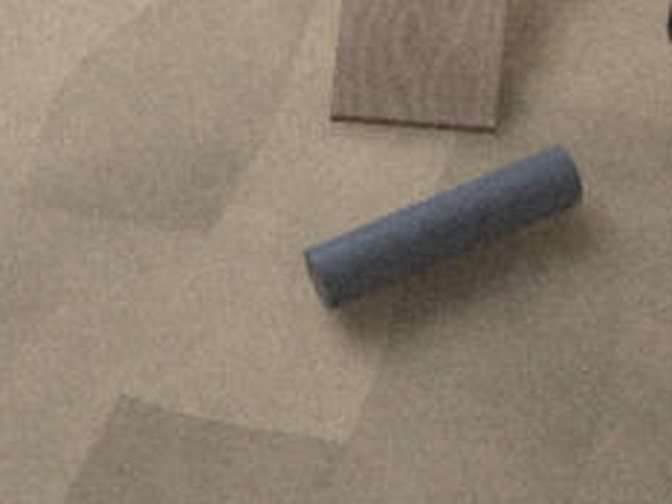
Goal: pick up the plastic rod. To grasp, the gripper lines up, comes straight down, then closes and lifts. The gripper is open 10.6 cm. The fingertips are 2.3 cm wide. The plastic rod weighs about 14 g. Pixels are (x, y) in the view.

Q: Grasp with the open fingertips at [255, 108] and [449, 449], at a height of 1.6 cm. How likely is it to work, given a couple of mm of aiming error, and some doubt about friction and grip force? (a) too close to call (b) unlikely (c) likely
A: b
